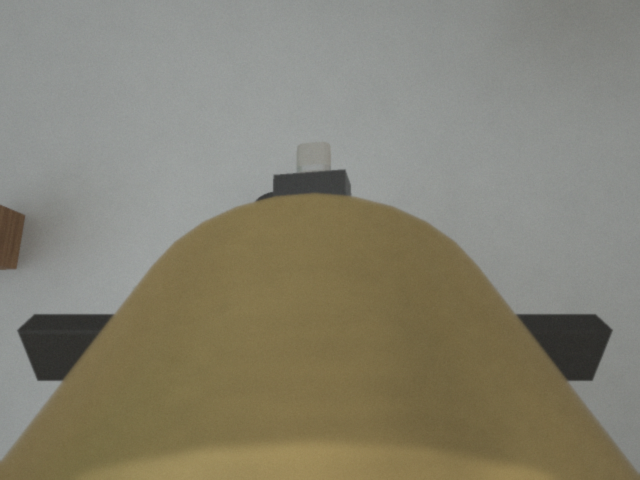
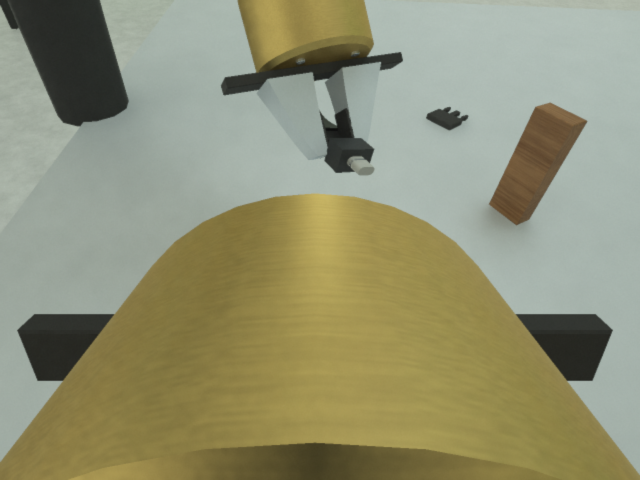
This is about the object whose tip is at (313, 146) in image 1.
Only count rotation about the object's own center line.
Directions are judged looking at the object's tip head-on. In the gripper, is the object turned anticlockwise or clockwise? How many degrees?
12° clockwise

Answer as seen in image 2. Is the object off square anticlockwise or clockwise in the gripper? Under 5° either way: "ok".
clockwise

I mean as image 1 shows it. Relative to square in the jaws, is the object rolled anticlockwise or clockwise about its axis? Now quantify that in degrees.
12° anticlockwise
